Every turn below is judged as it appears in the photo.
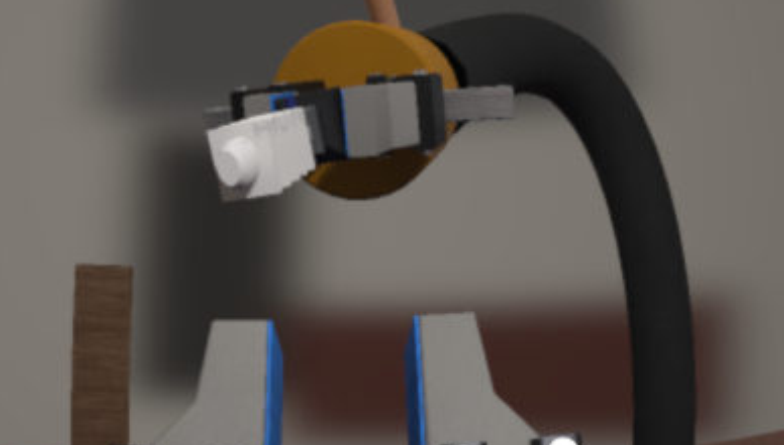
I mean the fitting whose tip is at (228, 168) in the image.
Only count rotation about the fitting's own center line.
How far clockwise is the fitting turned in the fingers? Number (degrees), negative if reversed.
-6
